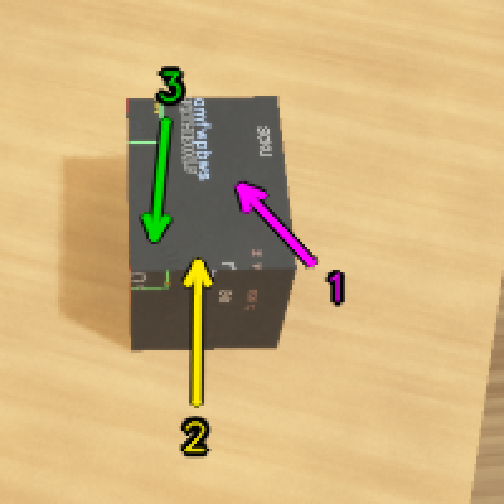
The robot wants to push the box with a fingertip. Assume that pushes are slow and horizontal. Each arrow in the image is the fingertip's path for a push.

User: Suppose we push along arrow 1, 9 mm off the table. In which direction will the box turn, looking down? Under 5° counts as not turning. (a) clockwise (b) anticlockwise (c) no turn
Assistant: b
